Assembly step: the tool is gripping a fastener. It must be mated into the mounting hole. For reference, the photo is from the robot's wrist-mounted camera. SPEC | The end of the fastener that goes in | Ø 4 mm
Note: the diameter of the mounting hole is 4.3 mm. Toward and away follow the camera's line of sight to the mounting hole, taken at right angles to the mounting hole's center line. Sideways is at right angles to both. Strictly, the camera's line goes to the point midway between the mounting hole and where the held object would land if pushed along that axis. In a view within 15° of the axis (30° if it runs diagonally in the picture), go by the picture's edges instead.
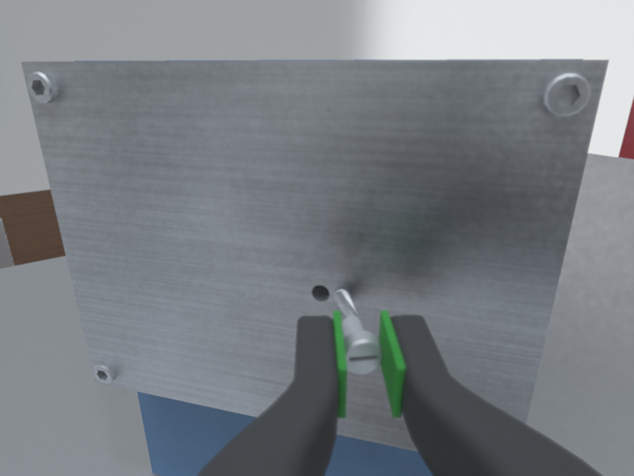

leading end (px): (341, 296)
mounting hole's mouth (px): (320, 293)
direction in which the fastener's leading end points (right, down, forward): [-0.13, -0.37, 0.92]

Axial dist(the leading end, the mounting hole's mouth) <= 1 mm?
yes
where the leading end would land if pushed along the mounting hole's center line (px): (342, 295)

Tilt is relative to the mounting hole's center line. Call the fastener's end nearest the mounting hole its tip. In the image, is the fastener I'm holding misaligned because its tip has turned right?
No

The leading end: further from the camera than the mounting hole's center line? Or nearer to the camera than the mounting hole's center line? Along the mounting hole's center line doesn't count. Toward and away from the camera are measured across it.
nearer
